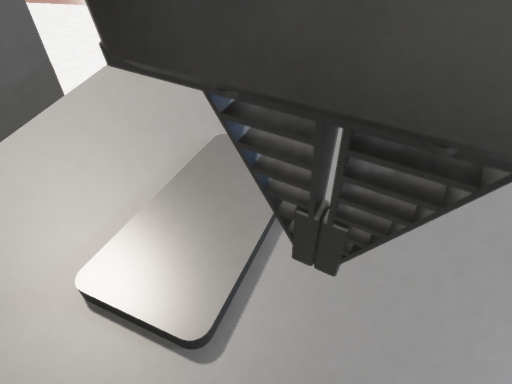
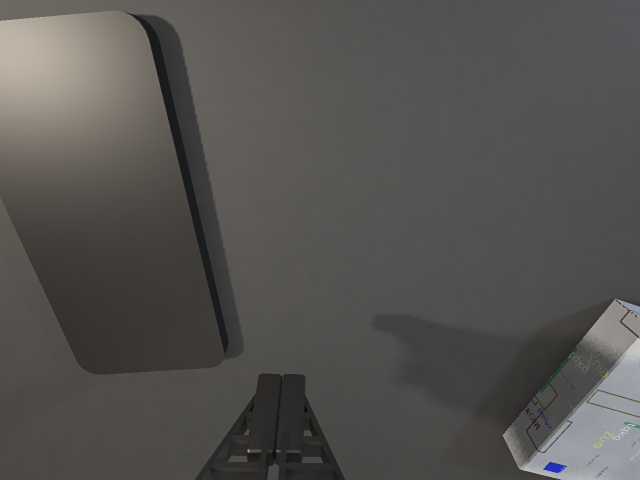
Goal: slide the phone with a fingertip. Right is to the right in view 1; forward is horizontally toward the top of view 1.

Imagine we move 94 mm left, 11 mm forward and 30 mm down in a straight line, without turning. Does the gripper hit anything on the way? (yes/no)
no
